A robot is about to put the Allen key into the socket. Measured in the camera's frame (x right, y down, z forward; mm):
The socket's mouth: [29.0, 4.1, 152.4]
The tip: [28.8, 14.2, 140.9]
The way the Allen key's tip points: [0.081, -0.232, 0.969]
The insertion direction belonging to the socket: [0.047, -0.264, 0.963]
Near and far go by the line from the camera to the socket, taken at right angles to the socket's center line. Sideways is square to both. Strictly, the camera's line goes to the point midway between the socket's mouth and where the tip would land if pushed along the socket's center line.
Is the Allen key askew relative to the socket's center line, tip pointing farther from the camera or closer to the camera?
Farther
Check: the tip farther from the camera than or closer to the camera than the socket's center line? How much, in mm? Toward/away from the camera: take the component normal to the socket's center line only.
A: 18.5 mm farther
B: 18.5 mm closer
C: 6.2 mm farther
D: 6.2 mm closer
C
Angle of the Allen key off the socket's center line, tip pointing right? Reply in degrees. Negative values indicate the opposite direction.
1
